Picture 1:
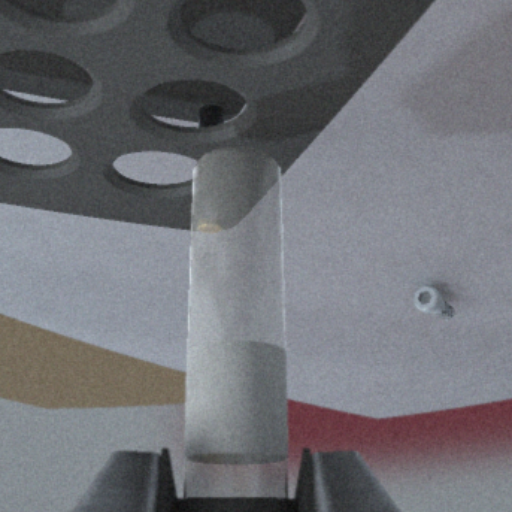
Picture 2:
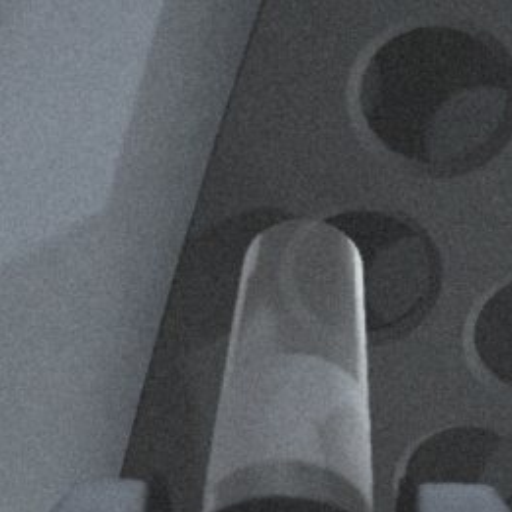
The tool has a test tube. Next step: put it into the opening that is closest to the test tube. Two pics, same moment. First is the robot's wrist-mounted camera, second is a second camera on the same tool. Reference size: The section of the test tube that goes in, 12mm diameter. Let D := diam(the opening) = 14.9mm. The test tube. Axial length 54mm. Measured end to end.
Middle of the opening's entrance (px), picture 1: (193, 113)
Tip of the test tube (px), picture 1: (237, 166)
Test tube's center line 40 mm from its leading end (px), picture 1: (236, 462)
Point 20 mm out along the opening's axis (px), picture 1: (188, 252)
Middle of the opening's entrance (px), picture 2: (361, 276)
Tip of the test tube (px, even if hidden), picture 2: (302, 267)
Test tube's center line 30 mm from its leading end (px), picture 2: (291, 444)
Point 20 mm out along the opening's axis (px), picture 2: (364, 366)
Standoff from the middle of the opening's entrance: 6 mm
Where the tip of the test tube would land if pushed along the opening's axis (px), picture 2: (304, 244)
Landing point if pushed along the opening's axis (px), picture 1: (237, 126)
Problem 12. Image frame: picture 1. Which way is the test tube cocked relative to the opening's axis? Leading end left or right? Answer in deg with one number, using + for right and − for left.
0
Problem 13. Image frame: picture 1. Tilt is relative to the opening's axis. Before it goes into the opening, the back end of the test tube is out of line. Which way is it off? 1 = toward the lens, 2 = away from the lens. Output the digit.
1
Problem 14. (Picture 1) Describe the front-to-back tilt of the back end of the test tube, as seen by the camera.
Leaning toward the camera
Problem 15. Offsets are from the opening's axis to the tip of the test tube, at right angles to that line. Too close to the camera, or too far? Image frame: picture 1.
Too far.
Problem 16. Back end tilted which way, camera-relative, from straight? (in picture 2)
Away from the camera.
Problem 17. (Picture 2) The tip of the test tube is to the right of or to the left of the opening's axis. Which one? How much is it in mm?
Left, 6 mm
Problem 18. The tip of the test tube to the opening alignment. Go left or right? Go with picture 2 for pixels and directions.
Right
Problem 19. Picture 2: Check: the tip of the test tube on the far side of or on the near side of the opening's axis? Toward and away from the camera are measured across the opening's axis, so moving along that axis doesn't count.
Near side
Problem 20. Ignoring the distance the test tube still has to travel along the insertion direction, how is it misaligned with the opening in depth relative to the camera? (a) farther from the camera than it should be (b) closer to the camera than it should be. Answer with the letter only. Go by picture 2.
b
